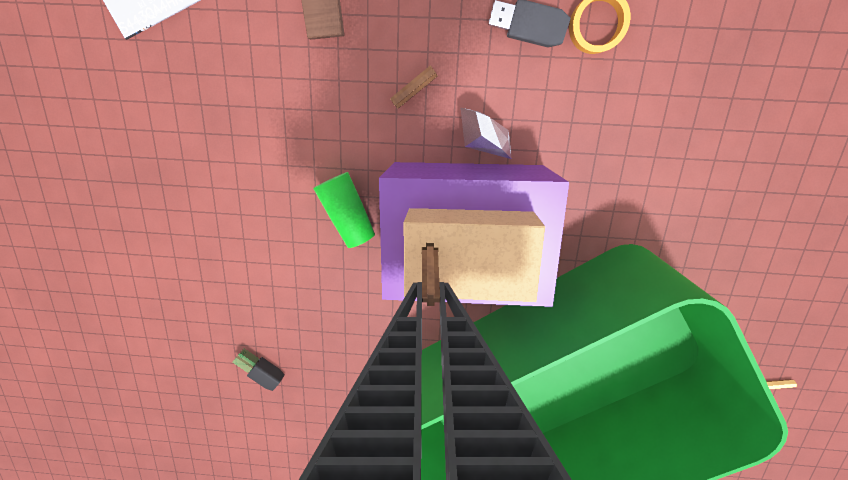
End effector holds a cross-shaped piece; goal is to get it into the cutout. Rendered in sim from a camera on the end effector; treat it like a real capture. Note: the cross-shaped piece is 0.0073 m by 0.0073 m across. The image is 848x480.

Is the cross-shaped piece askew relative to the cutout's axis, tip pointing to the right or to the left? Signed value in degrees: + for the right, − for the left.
-6
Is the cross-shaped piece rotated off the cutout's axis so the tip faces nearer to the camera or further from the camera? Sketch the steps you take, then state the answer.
If it were straight, the cross-shaped piece would be seen about 21° from end-on
It's seen about 40° from end-on
Its back end leans 40 - 21 = 19° further from the camera, so its tip points nearer to the camera
Final answer: Nearer
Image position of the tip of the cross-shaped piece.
(430, 251)
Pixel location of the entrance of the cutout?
(429, 250)
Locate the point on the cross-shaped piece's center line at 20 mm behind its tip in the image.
(430, 281)
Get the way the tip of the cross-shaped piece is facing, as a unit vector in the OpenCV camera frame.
[0.00, -0.61, 0.79]
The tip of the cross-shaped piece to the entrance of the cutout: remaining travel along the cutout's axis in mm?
1.2 mm
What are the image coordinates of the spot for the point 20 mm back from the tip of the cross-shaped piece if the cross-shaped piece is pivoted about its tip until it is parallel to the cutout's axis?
(427, 268)
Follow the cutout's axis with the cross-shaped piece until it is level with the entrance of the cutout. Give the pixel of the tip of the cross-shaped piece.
(430, 250)
